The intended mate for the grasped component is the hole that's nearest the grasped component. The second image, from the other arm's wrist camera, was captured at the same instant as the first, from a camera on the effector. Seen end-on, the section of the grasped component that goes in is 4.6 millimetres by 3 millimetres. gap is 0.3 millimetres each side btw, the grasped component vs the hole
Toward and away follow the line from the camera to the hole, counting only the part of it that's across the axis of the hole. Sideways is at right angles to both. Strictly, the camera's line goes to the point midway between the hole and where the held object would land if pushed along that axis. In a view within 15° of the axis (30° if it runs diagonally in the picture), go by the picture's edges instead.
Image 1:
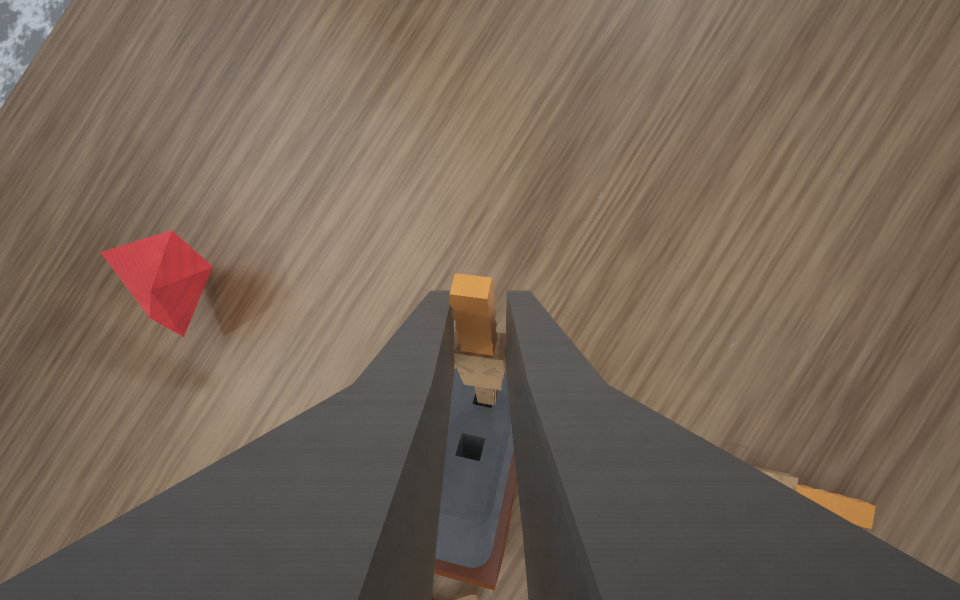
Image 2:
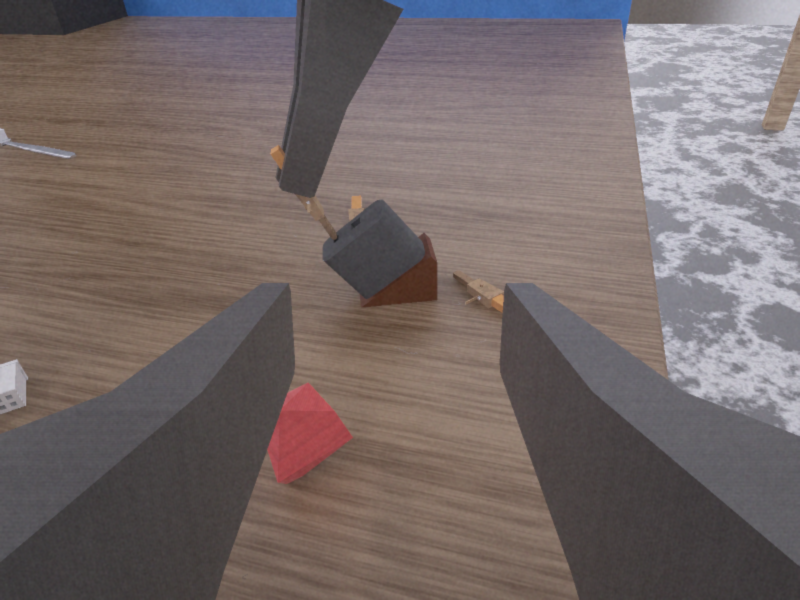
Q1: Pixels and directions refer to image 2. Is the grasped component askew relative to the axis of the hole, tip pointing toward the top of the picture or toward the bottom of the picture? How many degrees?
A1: Down, 11°
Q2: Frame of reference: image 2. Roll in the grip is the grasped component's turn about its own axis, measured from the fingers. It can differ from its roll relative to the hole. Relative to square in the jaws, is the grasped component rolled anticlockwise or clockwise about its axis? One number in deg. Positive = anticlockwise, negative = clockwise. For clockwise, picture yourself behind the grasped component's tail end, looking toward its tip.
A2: -11
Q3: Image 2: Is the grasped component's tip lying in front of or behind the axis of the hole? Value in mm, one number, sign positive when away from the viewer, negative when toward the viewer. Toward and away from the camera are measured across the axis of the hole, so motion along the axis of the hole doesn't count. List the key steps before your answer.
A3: Image 2: tip at (335, 237), hole at (336, 239)
Image 1: tip at (487, 400), hole at (483, 400)
Let g be the gap along the axis, d the offset away from image 2's camera, and s the offset downward in image 2
s ≈ -0.4 mm
In image 2 it looks 0.7 mm out along the axis: 0.93 g + 0.38 d = 0.7
In image 1 it looks 1.1 mm across the axis (right is positive): 0.99 d - 0.11 s = 1.1
Solving: g = 0.3 mm, d = 1.1 mm
So: 1.1
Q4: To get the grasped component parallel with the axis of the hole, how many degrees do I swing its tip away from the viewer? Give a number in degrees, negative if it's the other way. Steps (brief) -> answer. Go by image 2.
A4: If it were straight, the grasped component would be seen about 68° from end-on
It's seen about 64° from end-on
Its tail end leans 68 - 64 = 4° toward the viewer, so its tip points away from the viewer
So: -4
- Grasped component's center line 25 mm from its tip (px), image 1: (481, 360)
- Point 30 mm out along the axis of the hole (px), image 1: (482, 326)
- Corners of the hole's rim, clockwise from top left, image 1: (475, 392), (494, 396), (491, 408), (472, 404)
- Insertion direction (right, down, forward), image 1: [0.01, 0.67, 0.74]
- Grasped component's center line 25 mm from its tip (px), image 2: (309, 199)
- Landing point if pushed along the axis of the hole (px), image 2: (335, 238)
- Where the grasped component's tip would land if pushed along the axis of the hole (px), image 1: (487, 401)
